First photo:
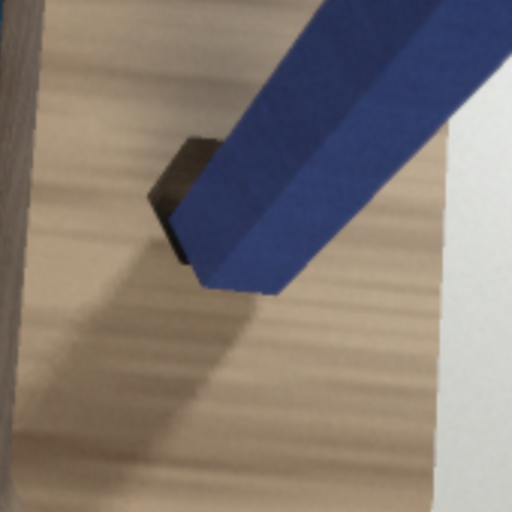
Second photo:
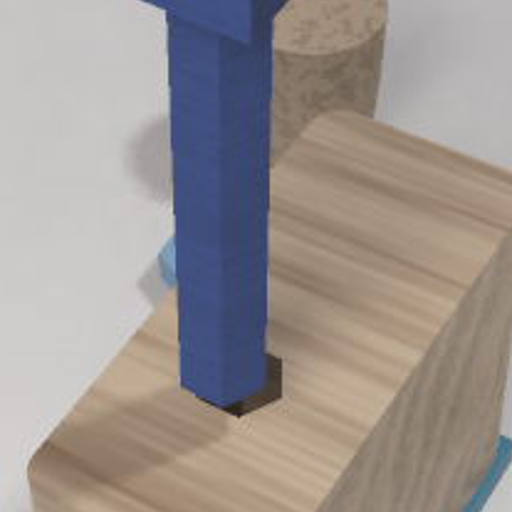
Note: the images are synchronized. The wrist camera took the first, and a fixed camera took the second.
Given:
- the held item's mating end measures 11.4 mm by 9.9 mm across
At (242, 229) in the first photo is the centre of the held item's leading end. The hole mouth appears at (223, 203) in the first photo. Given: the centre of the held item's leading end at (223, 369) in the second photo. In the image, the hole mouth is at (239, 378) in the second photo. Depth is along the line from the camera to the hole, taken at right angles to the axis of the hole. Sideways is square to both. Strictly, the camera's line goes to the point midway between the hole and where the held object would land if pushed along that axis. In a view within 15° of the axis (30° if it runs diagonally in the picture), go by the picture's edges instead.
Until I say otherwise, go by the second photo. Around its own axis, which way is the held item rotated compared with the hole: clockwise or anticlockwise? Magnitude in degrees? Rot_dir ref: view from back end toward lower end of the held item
0.0°

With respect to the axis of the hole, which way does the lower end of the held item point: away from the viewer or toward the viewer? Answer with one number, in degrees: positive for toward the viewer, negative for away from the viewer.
-3.1

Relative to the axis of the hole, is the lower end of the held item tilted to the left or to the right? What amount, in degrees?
left, 1.2°

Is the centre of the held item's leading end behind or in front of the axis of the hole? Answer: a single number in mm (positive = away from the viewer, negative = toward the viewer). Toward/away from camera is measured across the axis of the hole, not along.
-4

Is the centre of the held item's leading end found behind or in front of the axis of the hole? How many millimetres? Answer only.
in front, 4 mm
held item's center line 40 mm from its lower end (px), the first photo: (408, 29)
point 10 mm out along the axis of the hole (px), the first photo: (248, 157)
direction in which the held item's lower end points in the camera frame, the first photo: [-0.10, 0.14, 0.98]
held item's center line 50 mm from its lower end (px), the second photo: (220, 63)
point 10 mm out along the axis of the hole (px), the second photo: (237, 324)
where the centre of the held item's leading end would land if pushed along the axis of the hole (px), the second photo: (224, 404)
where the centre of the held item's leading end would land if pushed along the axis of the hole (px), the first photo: (226, 256)

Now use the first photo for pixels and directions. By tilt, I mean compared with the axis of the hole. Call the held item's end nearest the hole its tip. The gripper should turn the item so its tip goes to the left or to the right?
So the tip goes to the right.

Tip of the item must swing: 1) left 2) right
2
